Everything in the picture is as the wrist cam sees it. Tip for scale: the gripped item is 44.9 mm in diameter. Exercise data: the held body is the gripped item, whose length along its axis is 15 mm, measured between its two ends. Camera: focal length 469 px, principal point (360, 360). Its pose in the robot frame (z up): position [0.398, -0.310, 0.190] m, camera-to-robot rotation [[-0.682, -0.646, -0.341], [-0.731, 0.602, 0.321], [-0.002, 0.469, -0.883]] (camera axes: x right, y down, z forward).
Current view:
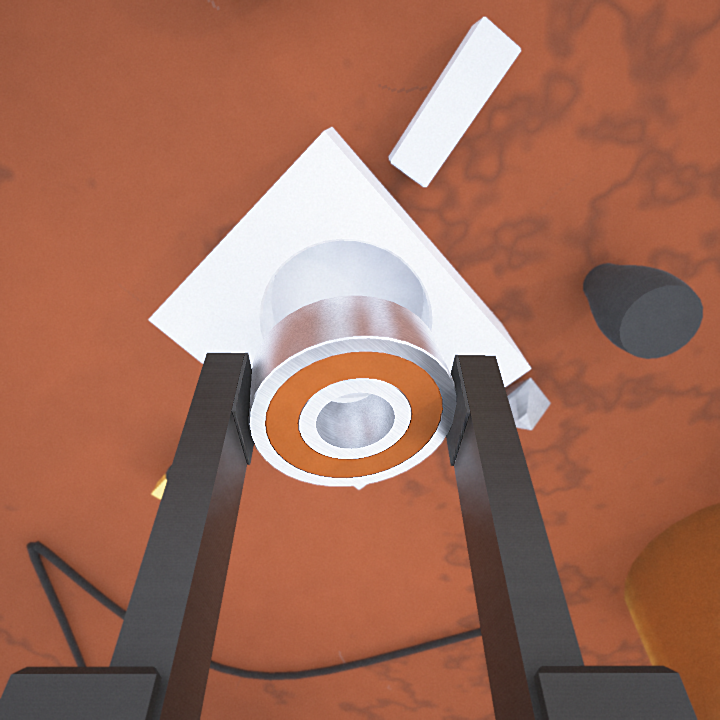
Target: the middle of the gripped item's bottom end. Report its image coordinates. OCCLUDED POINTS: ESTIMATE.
(347, 376)
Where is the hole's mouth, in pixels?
(346, 325)
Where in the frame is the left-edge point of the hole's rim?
(262, 320)
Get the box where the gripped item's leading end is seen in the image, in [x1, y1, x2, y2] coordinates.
[251, 295, 439, 440]
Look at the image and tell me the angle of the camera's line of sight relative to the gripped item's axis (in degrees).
41
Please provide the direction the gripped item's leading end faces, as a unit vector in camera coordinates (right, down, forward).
[-0.13, -0.62, 0.77]
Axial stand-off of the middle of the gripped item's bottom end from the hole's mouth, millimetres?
21 mm
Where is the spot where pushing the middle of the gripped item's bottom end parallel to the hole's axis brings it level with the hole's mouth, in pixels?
(349, 339)
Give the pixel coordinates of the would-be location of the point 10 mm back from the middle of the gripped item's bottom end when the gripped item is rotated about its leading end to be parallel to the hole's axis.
(346, 399)
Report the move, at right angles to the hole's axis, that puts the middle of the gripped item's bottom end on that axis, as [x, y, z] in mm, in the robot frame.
[3.8, -2.3, 0.0]
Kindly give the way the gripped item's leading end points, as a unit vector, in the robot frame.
[0.23, -0.03, -0.97]
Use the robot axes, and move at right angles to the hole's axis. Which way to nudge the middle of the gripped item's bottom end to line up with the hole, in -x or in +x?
+x
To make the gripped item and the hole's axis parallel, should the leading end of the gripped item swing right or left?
Right
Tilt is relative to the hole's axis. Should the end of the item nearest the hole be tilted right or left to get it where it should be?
right
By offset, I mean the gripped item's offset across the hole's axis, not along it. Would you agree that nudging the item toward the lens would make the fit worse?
No
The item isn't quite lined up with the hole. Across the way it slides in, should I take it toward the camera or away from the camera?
toward
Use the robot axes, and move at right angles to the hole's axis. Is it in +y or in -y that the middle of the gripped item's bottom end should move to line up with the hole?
-y
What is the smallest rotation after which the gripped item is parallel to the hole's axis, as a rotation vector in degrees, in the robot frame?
[2, 13, 0]
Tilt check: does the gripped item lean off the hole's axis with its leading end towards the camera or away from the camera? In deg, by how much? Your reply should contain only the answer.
10° towards
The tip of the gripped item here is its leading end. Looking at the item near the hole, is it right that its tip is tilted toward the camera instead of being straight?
Yes
